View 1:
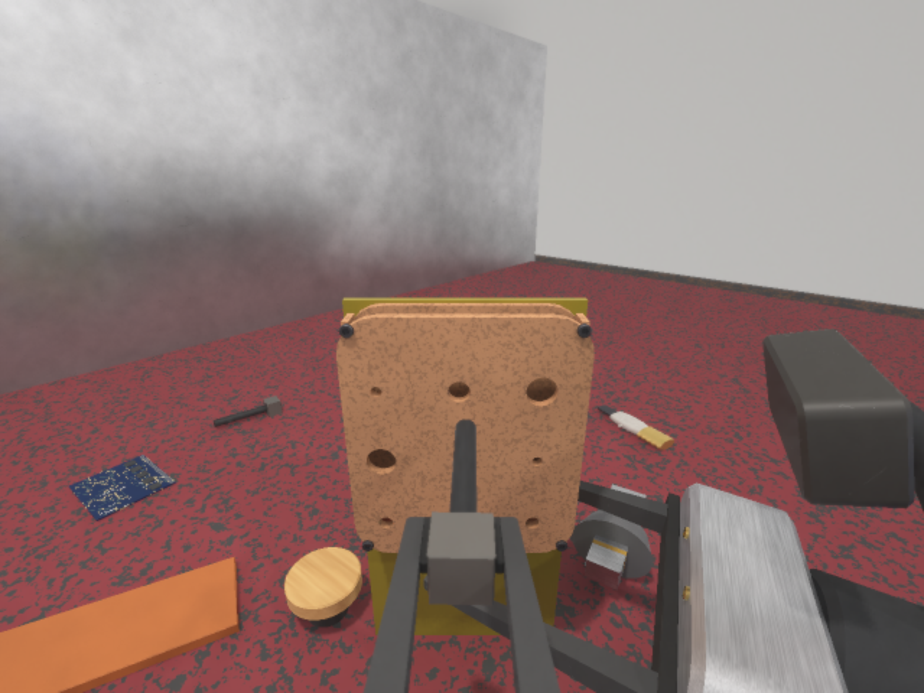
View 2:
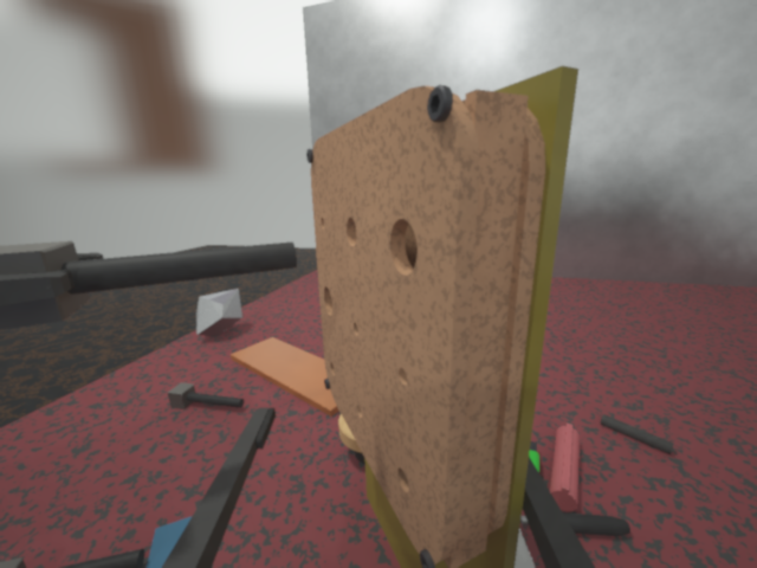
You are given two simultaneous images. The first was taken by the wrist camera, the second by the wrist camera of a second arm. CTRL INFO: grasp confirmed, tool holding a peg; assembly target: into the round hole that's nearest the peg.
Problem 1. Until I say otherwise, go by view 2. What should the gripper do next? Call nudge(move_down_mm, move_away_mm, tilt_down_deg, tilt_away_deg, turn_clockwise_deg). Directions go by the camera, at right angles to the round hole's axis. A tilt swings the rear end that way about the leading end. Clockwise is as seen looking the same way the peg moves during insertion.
nudge(-5.7, 1.9, 0, -1, 0)
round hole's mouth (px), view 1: (459, 392)
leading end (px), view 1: (465, 428)
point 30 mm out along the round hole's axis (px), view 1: (458, 429)
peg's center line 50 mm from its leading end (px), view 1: (462, 521)
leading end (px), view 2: (294, 254)
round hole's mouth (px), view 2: (351, 231)
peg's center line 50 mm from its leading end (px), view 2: (94, 275)
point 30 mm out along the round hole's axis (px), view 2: (258, 239)
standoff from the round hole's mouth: 20.2 mm
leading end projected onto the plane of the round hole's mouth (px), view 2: (355, 248)
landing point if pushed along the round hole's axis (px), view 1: (465, 403)
